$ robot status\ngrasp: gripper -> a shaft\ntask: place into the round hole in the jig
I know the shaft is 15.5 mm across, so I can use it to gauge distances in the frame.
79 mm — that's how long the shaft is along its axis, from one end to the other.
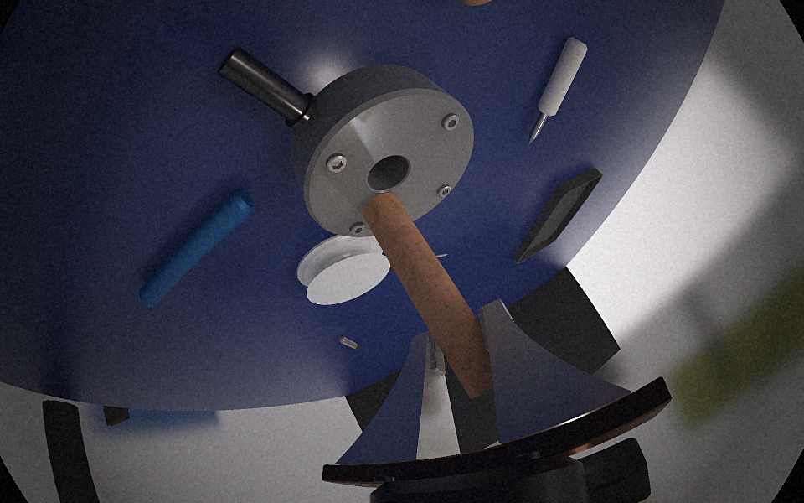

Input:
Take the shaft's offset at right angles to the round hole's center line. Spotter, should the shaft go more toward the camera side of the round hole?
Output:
Yes

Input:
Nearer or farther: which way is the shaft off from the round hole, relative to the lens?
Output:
Farther

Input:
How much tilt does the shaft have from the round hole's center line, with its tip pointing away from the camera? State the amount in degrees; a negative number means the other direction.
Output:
-2

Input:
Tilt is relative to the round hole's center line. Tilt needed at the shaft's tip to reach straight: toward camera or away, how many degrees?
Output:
Away, 2°

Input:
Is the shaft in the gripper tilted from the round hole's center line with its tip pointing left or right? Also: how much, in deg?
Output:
1° left

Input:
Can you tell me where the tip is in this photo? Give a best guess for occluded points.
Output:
(379, 206)

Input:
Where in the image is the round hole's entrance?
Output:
(389, 174)

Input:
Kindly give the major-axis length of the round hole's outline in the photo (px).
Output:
45

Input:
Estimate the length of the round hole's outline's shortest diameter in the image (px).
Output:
29

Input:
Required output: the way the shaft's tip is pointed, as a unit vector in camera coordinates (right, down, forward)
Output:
[-0.48, -0.77, 0.42]

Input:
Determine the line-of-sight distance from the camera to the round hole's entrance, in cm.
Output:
10.6 cm

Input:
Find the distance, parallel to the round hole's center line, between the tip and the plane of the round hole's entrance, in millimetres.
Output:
1.4 mm

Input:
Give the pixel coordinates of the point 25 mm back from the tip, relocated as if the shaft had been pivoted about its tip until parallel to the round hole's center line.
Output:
(408, 255)

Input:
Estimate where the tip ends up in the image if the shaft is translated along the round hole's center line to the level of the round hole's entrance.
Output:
(378, 204)
